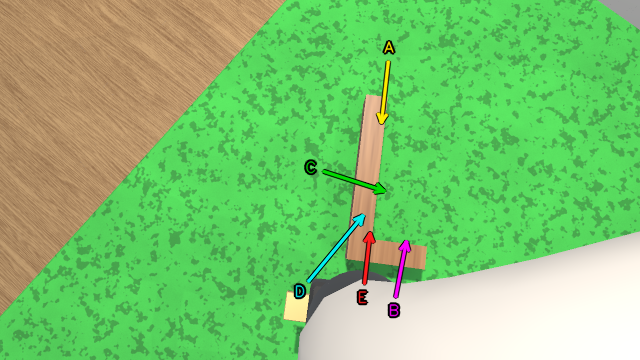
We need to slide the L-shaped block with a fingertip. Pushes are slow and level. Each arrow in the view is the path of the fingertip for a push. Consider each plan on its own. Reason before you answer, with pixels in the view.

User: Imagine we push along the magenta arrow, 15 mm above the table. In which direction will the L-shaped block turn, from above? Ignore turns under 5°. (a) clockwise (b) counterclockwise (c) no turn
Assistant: Center of mass: (373, 195)
Path: (395, 296) to (406, 241)
Looking along the push, its line passes 34 mm right of the center of mass.
Pushing on the right turns it counterclockwise.
Answer: b

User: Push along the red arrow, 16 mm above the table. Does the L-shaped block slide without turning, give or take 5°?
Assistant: Center of mass: (373, 195)
Path: (364, 283) to (370, 233)
Looking along the push, its line passes 1 mm right of the center of mass.
That leaves almost no lever to turn it.
Answer: Yes.
